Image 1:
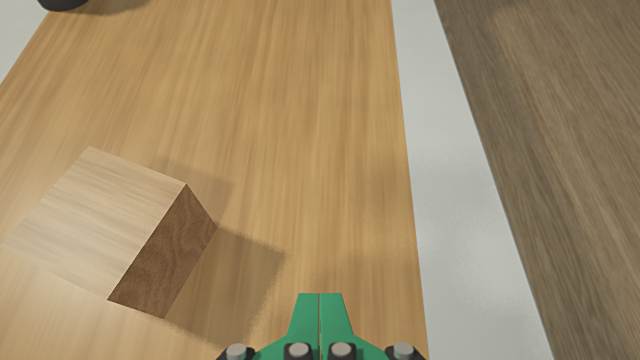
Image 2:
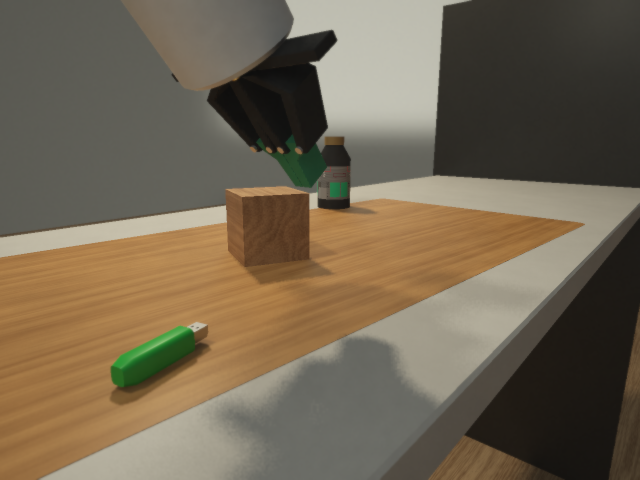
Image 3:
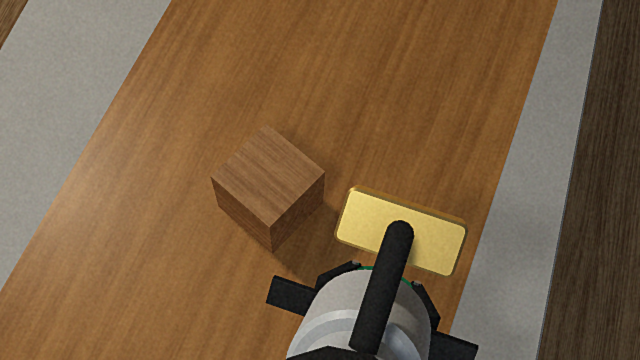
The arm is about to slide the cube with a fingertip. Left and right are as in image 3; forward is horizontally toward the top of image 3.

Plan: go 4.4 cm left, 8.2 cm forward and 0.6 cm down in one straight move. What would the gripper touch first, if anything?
Nothing
